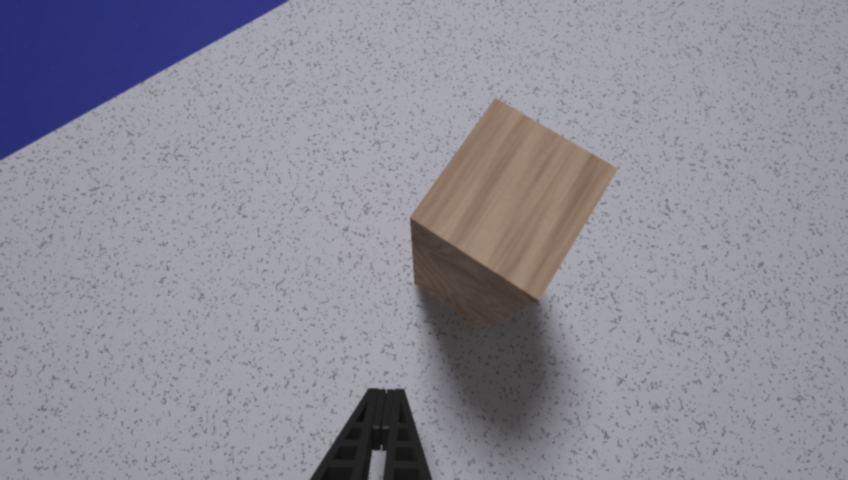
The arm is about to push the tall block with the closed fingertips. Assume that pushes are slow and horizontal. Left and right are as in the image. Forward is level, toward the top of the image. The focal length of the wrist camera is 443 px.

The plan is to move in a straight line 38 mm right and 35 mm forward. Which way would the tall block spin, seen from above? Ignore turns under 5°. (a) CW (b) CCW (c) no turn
b

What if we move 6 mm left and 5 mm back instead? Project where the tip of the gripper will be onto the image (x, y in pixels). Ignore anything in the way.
(365, 416)

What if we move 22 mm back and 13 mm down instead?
(387, 466)

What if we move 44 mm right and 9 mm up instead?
(535, 401)

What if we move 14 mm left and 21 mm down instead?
(350, 394)

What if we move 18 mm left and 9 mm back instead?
(326, 430)

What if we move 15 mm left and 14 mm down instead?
(346, 396)
